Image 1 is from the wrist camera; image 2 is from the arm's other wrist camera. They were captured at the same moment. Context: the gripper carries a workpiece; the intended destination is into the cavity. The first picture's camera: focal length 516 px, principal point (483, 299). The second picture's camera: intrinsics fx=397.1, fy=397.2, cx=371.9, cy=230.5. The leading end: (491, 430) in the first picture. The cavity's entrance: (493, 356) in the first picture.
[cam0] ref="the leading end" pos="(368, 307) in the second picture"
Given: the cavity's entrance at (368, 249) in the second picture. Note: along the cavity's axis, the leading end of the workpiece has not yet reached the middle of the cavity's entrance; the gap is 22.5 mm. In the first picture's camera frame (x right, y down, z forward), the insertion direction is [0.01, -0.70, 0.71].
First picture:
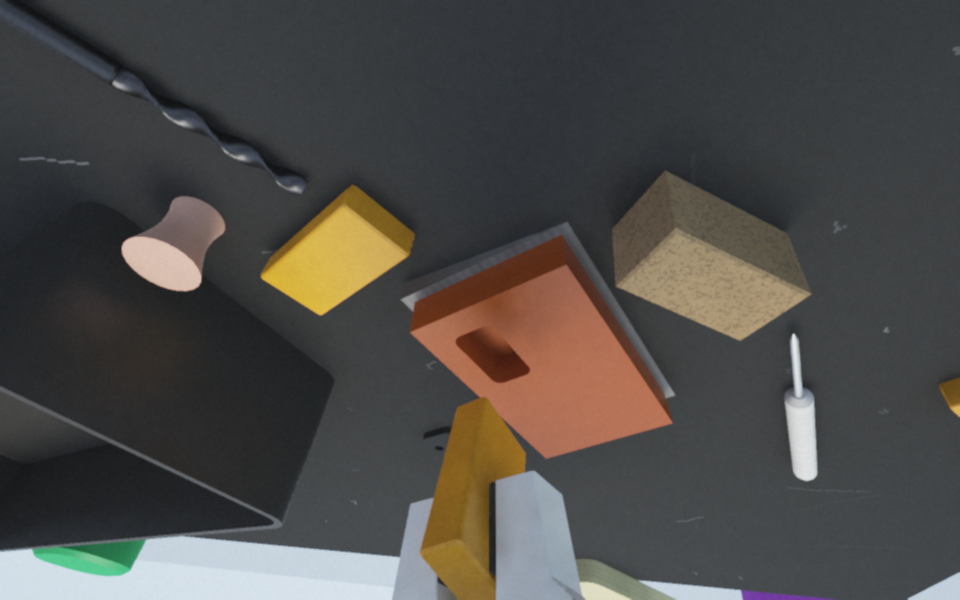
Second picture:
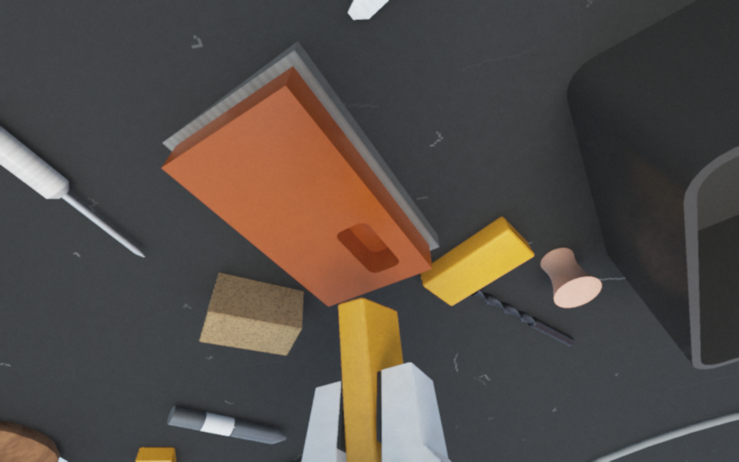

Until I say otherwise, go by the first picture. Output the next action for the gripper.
Tilt the workpiece's tail end 5.7° to the right and 18.5° further from the camera, pivoting on its leading end. Then push it straight in.
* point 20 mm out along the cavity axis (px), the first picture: (493, 421)
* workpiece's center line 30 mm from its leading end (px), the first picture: (475, 538)
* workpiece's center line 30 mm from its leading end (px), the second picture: (379, 423)
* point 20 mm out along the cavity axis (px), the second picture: (367, 300)
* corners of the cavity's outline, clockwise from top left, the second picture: (333, 234), (365, 220), (402, 263), (372, 274)
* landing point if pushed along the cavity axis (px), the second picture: (370, 249)
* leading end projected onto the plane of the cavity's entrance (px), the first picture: (492, 357)
